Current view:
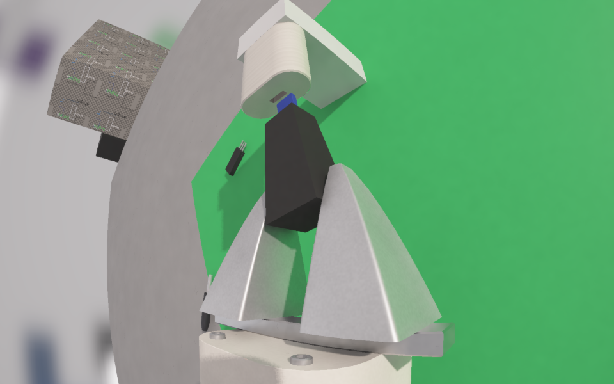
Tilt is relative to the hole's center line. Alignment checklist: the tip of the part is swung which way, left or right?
left
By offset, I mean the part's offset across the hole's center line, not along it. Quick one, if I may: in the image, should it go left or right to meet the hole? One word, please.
left
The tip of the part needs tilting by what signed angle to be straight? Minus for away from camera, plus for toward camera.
+5°
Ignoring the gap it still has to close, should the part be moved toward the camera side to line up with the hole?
No
